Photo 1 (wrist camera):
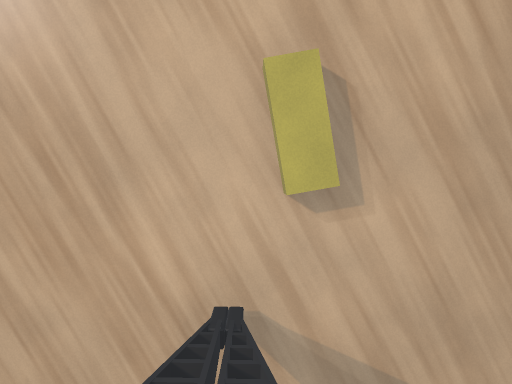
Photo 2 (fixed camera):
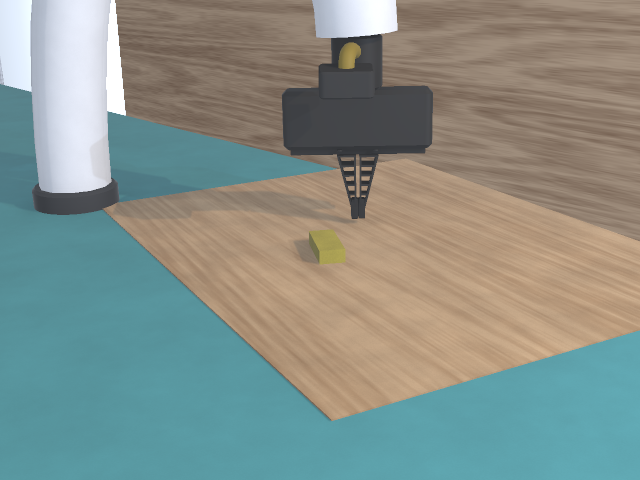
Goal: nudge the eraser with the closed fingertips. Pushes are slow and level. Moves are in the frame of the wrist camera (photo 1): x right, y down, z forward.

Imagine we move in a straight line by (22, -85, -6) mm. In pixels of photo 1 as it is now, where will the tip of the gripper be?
(277, 121)

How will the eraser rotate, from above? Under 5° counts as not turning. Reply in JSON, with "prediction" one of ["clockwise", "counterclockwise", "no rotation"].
{"prediction": "no rotation"}

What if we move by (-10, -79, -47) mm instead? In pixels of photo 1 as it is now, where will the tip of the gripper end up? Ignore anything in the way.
(180, 111)
